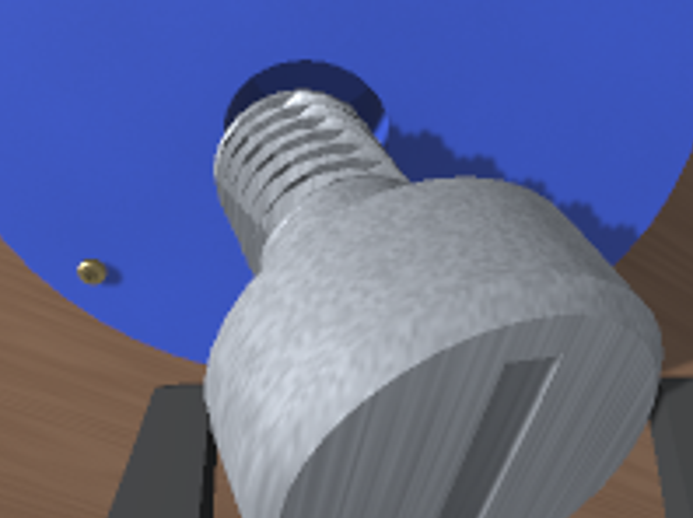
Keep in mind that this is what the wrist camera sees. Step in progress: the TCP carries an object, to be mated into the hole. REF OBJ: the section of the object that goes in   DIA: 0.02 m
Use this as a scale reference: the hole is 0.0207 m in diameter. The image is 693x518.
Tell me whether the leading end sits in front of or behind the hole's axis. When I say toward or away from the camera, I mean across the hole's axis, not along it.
behind
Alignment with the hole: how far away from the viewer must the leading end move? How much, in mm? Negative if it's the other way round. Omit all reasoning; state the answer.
-2
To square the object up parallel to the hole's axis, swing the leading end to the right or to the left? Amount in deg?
right, 20.2°
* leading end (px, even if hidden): (289, 158)
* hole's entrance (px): (306, 134)
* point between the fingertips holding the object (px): (439, 390)
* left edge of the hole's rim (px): (223, 128)
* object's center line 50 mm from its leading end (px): (475, 469)
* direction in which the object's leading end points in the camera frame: [-0.36, -0.70, 0.62]
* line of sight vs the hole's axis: 30.0°
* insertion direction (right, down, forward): [-0.02, -0.74, 0.67]
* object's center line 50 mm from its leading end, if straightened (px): (258, 501)
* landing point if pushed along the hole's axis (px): (290, 144)
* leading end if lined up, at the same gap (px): (305, 148)
